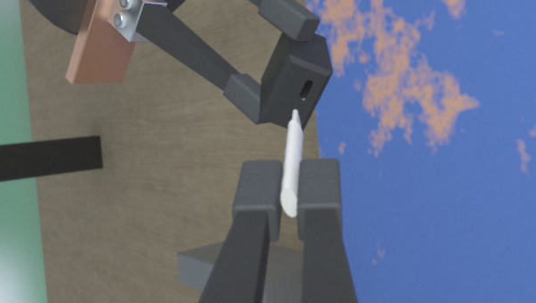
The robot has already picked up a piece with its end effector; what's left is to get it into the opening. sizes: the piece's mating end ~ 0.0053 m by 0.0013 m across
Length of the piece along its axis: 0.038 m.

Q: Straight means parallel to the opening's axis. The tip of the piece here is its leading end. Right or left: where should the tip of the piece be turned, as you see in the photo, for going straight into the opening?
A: left
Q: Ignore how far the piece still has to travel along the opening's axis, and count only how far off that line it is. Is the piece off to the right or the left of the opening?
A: It's off to the left.
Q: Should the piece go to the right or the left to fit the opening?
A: It should go to the right.
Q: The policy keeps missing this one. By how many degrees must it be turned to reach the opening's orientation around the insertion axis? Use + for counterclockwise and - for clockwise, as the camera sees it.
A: -36°
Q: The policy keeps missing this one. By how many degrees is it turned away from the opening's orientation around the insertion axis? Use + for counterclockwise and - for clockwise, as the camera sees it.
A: 36°
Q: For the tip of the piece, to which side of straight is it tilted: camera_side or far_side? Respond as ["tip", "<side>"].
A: ["tip", "far_side"]
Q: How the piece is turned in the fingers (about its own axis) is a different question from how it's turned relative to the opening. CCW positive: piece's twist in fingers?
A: +9°
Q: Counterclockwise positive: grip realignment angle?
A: -9°
